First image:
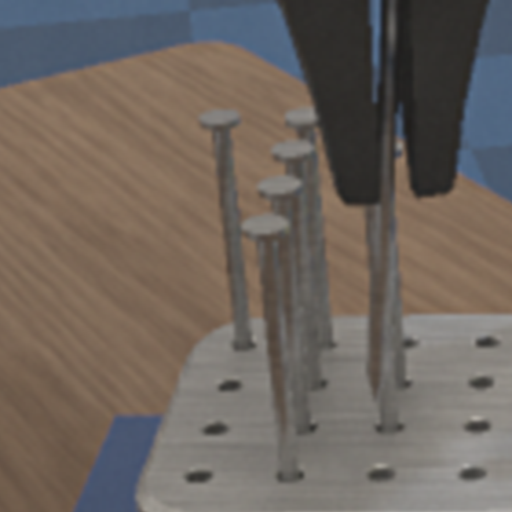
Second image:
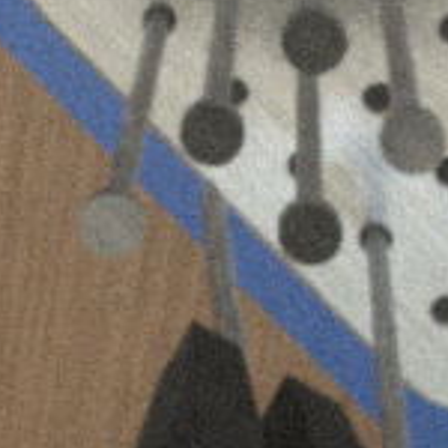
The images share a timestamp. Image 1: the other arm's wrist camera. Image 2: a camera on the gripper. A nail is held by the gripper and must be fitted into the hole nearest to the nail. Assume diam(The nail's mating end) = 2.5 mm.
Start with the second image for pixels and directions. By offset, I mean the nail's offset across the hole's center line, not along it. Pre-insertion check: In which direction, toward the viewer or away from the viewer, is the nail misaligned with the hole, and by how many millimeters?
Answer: Away from the viewer, 2 mm

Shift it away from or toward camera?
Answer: Toward

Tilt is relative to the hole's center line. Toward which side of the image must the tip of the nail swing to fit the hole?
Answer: Right

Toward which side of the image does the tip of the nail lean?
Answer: Left

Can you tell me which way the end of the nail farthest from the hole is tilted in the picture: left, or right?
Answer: Right

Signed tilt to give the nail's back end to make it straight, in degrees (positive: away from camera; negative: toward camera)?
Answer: +2°

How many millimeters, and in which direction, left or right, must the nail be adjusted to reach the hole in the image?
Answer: 1 mm, right

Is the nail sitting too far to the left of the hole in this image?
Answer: Yes
